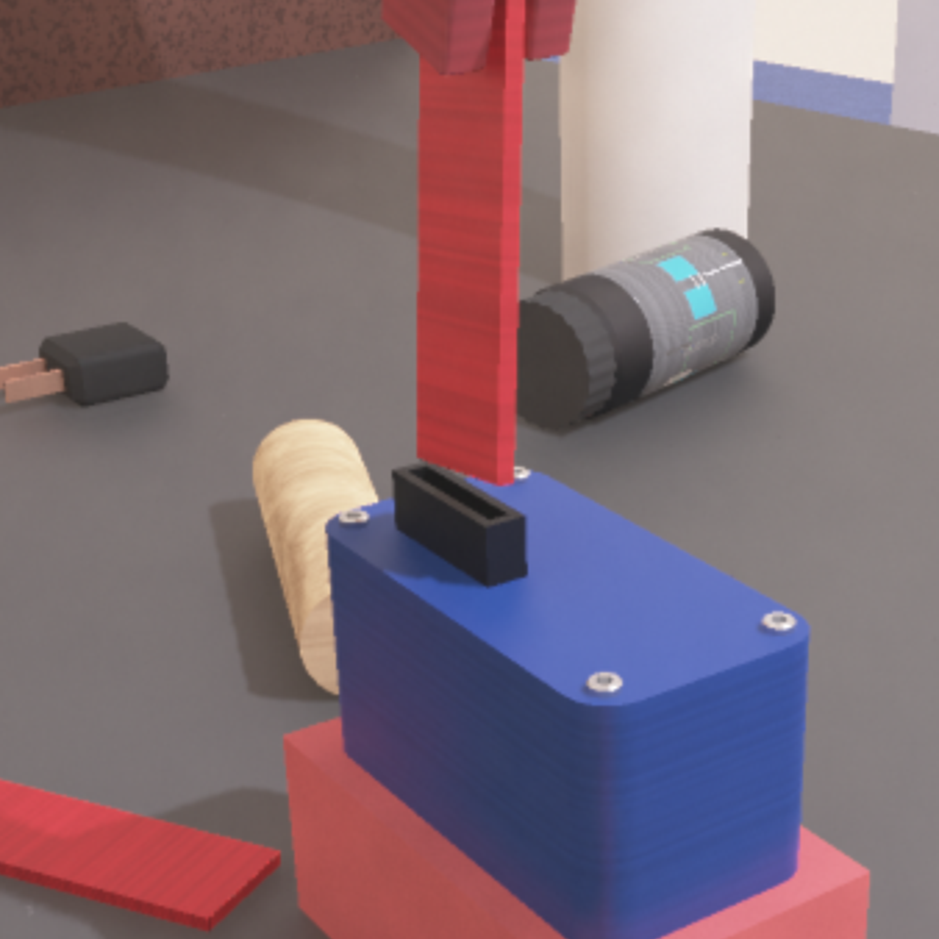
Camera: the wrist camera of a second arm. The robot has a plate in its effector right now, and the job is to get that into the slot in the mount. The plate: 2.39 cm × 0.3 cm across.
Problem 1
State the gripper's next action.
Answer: Tilt the plate's top 3 degrees to the left and 11 degrees nearer to the camera, pivoting on its tip. Shift the plate 1.2 mm to the left and 3.5 mm further from the camera. Then push it straight in.
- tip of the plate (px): (463, 471)
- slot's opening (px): (457, 492)
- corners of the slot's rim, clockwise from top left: (406, 470), (426, 465), (509, 514), (489, 520)
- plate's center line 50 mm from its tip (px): (468, 138)
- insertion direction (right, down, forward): [-0.01, 0.89, 0.46]
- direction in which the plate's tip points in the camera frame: [-0.05, 0.96, 0.29]
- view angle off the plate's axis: 79 degrees
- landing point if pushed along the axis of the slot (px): (464, 500)
